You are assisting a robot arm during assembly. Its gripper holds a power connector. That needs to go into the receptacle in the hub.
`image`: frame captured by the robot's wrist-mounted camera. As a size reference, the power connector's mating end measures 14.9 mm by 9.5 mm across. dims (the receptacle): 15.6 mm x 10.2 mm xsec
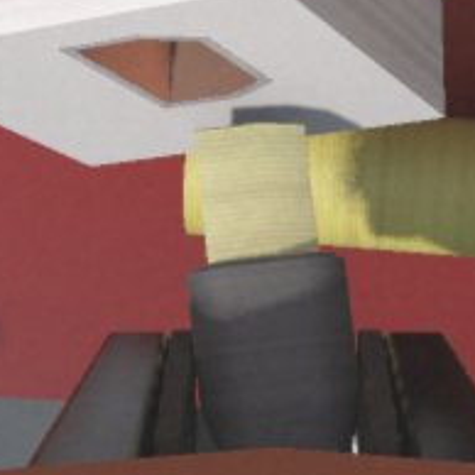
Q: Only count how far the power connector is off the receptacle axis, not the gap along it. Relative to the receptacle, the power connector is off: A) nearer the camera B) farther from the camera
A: B

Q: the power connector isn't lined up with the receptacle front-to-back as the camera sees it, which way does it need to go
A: forward, toward the camera

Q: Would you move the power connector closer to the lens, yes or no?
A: Yes

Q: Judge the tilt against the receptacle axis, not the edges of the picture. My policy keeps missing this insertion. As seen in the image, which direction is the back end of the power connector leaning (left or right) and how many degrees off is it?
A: Right, 7 degrees

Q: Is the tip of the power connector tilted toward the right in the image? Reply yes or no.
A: no

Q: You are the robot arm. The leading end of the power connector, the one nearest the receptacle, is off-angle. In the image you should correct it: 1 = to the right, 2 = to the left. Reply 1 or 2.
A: 1

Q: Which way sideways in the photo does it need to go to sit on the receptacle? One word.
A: left

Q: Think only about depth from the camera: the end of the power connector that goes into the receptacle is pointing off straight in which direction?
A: Toward the camera

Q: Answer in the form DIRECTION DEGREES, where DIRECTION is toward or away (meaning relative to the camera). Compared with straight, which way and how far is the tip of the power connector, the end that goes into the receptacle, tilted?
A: toward 3
